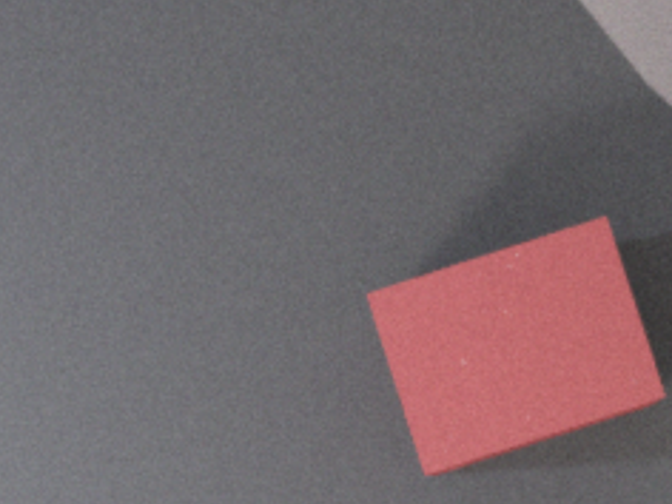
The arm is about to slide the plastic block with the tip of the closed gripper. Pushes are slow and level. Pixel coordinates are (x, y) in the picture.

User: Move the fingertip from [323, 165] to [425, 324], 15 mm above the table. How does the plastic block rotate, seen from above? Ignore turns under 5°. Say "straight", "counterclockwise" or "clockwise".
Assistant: counterclockwise
